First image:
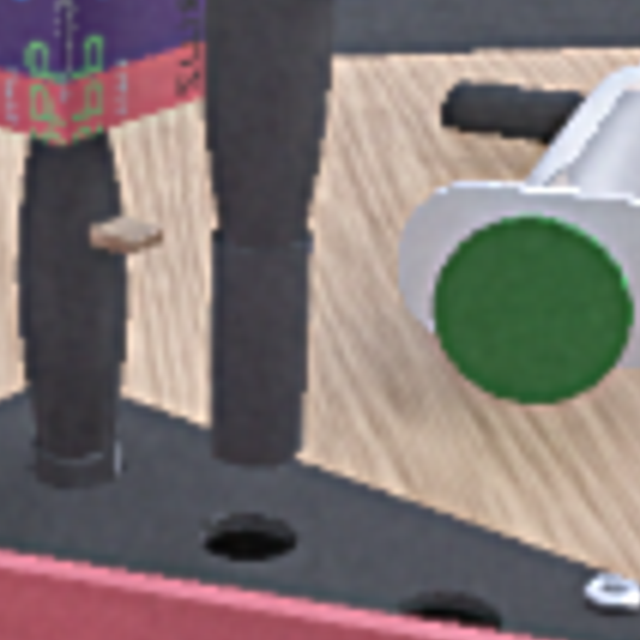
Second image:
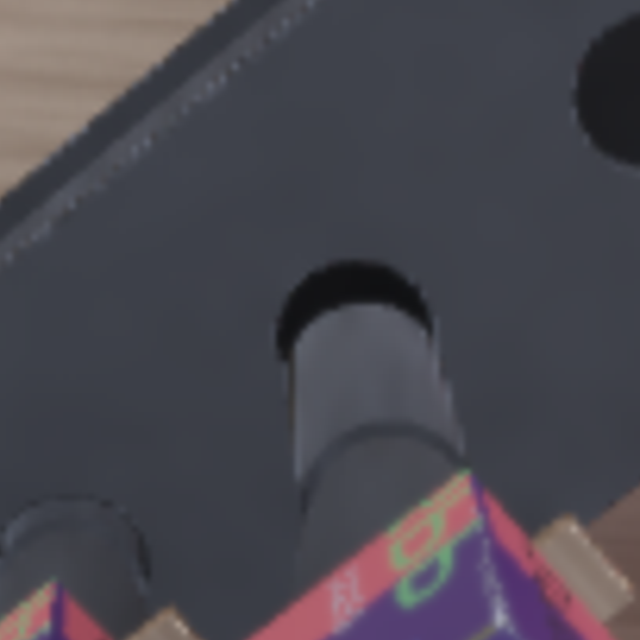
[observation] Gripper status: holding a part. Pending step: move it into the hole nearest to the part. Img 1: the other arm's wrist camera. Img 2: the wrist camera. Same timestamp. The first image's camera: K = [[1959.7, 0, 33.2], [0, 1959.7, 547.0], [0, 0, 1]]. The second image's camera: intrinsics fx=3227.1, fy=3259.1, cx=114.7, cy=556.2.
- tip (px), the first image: [255, 447]
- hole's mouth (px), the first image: [247, 536]
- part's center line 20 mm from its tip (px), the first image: [261, 259]
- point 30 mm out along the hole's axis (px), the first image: [255, 260]
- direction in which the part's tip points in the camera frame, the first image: [0.03, 0.88, 0.48]
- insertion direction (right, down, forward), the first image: [0.03, 0.88, 0.48]
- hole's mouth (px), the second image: [355, 338]
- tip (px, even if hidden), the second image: [363, 378]
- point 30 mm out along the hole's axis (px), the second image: [386, 499]
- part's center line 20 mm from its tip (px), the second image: [385, 489]
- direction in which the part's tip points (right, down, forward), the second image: [0.01, -0.36, 0.93]
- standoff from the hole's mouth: 10.1 mm
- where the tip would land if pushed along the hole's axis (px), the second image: [354, 329]
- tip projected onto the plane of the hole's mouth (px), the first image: [252, 536]
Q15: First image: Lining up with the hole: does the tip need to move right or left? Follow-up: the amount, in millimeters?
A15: 0.6 mm left
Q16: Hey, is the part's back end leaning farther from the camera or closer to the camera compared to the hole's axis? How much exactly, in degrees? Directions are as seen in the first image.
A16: 0 deg
